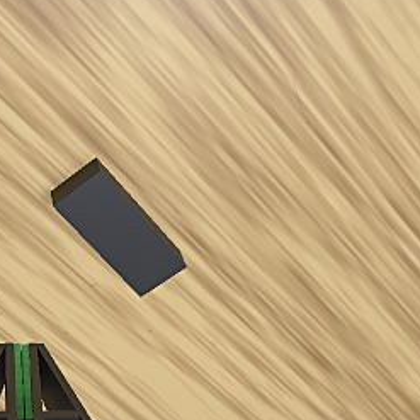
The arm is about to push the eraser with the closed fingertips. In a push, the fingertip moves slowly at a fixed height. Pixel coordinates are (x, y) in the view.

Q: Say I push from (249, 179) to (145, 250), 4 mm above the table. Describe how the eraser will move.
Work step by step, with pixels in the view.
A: In the view, it goes mostly left.
The center of mass is at (119, 229).
The push's line passes below the center of mass.
Pushing left, below the center of mass, turns it clockwise.
Answer: It slides, and turns clockwise by about 30° (seen from above).
